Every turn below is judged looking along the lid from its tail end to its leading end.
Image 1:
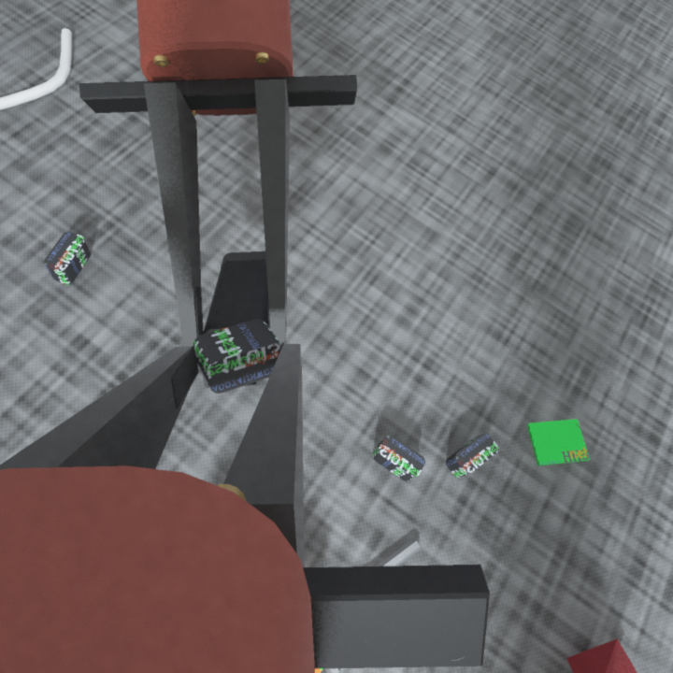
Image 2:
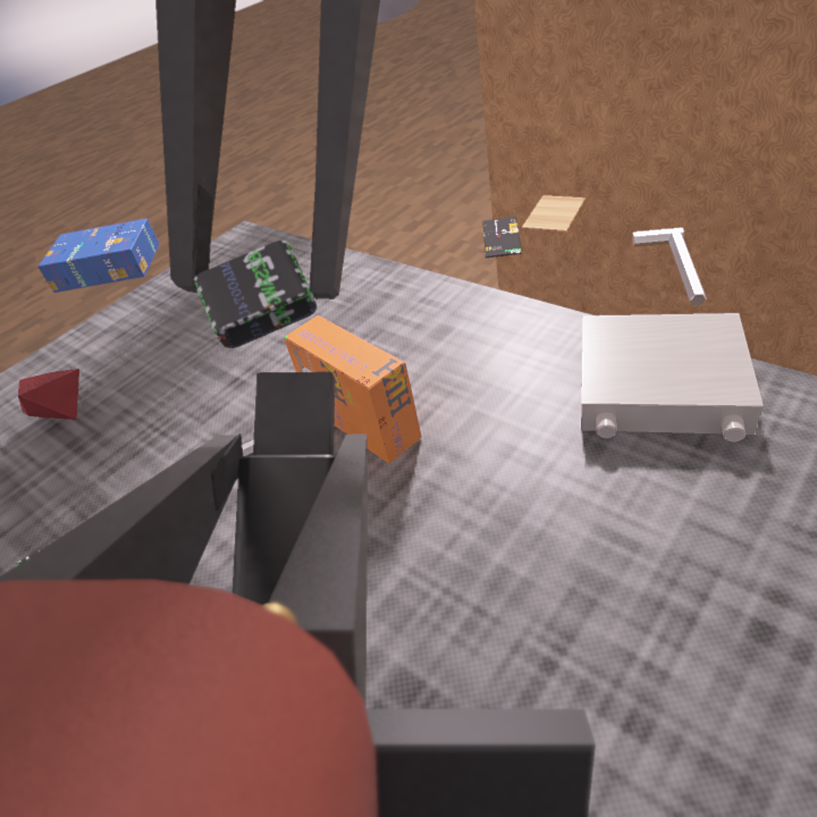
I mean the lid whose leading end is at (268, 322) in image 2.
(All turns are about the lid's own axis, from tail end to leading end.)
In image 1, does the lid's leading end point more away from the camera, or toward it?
away
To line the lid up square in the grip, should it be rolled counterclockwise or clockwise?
counterclockwise
